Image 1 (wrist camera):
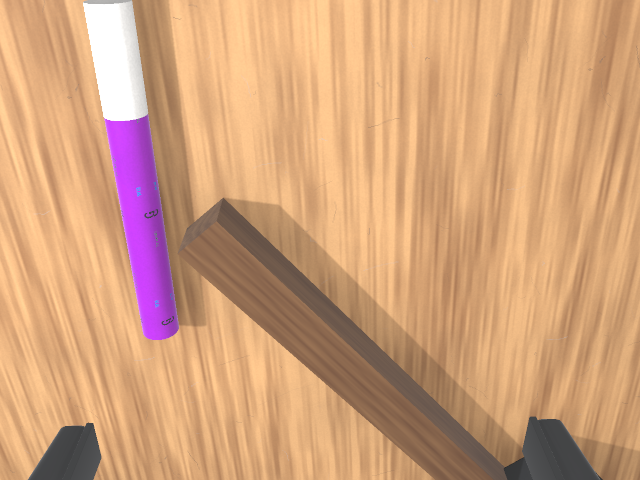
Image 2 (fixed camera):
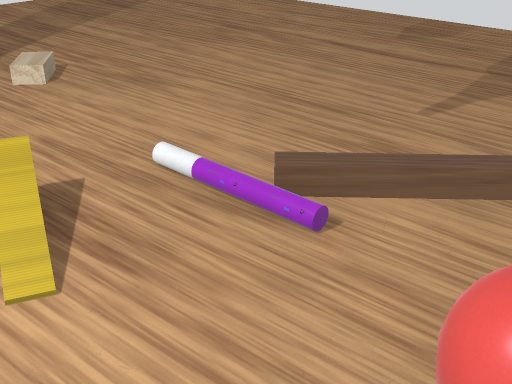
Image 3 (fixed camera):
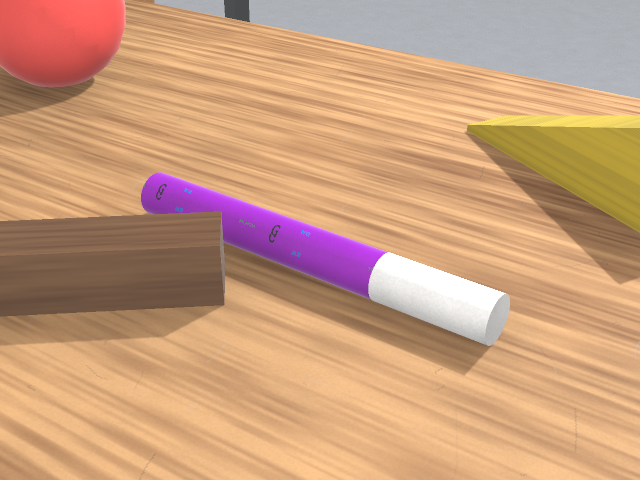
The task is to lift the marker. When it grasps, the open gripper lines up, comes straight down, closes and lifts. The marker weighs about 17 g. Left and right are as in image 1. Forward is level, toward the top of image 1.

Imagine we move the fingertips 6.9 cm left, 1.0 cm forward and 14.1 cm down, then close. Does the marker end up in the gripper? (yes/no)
yes

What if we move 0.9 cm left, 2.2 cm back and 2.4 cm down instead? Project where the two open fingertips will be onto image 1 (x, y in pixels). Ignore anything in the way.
(106, 430) and (446, 425)

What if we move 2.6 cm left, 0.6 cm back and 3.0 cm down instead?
(30, 361) and (375, 357)

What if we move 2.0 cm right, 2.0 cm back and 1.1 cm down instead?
(216, 464) and (583, 459)

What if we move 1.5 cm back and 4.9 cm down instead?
(160, 343) and (461, 340)

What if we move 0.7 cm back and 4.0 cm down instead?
(148, 340) and (473, 336)

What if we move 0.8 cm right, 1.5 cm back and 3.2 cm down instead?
(176, 383) and (506, 379)
